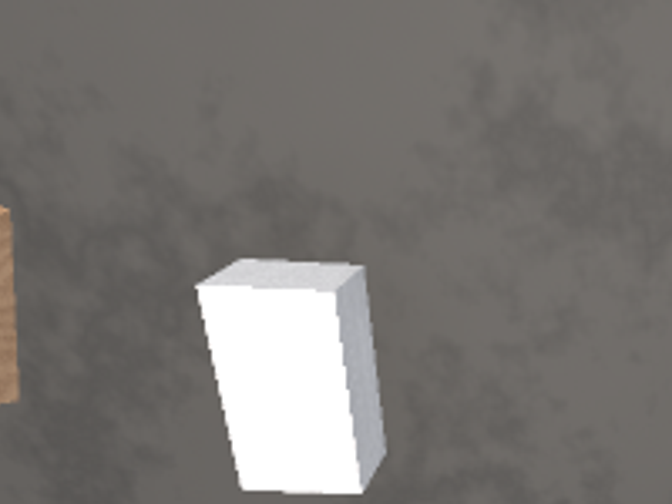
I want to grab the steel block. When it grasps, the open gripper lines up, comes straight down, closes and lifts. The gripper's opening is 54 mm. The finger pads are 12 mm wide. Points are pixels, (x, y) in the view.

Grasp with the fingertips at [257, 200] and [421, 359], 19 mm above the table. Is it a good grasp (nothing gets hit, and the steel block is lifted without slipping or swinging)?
No.
